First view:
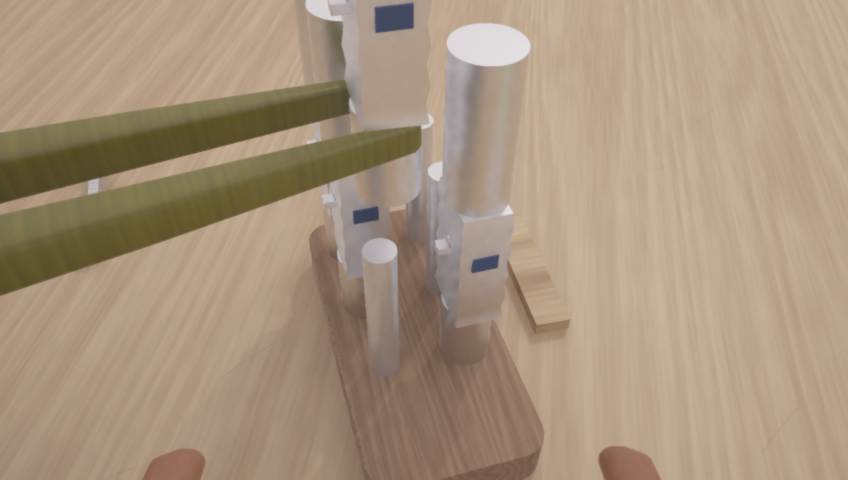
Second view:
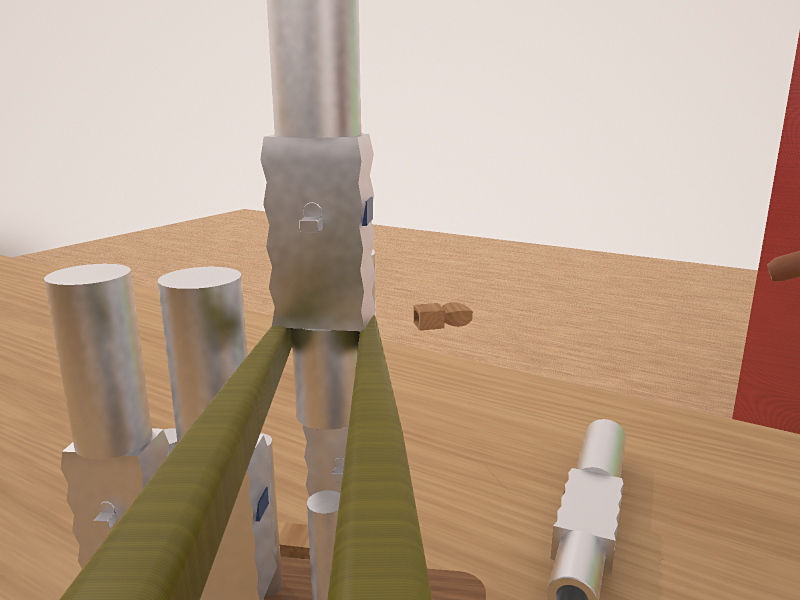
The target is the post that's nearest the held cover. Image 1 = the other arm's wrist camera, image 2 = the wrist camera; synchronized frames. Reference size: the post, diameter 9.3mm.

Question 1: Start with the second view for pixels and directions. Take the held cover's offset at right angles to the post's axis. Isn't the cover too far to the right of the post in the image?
Yes
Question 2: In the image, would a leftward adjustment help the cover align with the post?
Yes
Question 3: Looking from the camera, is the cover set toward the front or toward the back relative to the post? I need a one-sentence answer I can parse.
It is set toward the back.
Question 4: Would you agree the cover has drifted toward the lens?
No
